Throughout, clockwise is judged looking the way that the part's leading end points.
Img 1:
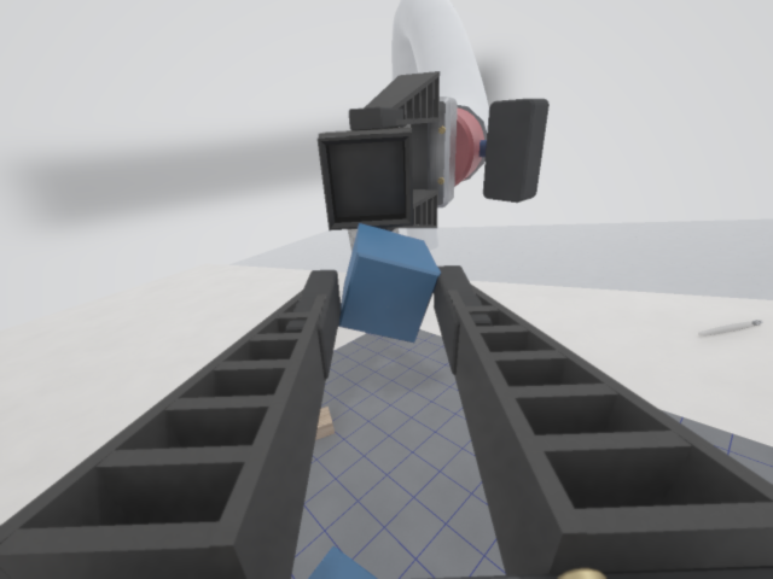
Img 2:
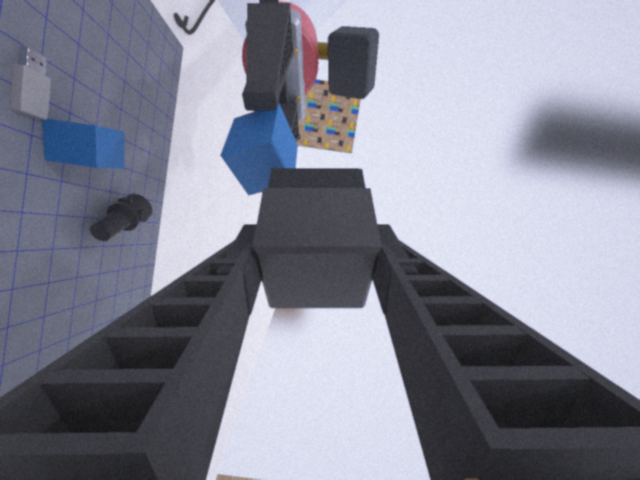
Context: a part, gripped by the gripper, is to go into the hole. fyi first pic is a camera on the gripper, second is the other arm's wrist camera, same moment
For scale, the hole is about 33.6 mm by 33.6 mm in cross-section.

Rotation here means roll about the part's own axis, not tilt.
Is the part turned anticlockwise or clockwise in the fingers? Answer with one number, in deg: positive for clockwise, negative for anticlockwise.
18
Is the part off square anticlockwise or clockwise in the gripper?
clockwise
